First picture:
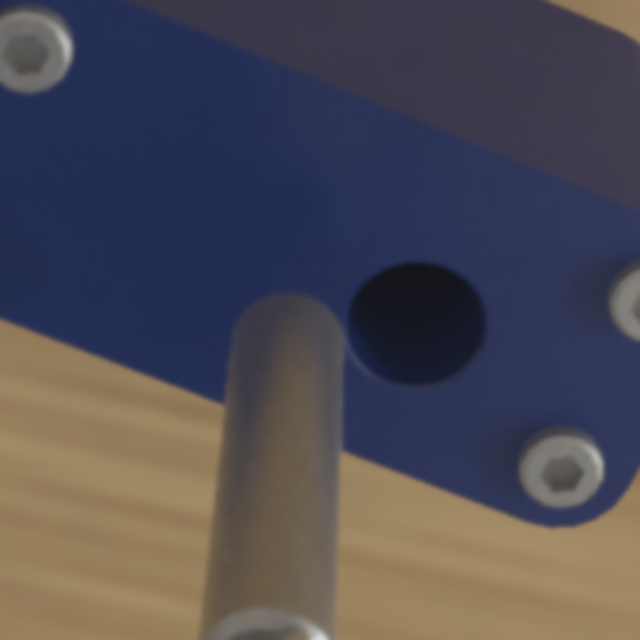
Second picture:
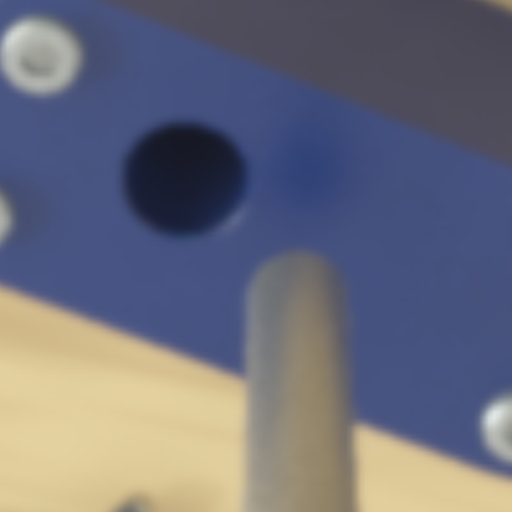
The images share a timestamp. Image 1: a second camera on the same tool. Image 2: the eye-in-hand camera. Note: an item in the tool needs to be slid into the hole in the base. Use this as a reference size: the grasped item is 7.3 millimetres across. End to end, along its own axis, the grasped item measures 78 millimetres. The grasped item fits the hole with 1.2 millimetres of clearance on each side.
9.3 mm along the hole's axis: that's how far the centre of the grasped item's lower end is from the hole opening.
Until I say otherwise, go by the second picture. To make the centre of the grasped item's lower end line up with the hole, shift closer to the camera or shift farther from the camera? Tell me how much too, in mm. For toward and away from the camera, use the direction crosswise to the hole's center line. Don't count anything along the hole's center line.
Closer, 3.4 mm
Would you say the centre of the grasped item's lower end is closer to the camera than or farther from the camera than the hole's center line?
Farther
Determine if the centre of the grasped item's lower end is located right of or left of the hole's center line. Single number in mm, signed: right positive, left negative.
+9.2
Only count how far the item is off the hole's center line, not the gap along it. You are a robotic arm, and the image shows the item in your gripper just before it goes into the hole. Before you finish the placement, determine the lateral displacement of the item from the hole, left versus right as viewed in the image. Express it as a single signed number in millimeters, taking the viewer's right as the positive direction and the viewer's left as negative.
+9.2 mm
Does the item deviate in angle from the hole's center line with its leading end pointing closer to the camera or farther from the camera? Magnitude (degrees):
0°
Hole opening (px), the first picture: (415, 326)
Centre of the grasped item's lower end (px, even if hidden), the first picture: (288, 337)
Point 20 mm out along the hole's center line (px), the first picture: (429, 485)
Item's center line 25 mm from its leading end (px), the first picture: (272, 560)
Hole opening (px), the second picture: (186, 181)
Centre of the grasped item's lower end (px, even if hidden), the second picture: (298, 291)
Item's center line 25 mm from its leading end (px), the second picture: (300, 487)
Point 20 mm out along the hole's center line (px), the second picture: (164, 311)
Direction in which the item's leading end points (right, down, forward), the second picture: [-0.05, -0.32, 0.95]
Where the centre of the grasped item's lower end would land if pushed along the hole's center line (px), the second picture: (301, 232)
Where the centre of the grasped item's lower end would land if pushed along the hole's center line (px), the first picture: (288, 270)
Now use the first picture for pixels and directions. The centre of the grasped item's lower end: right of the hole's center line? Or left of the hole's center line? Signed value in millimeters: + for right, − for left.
-8.6
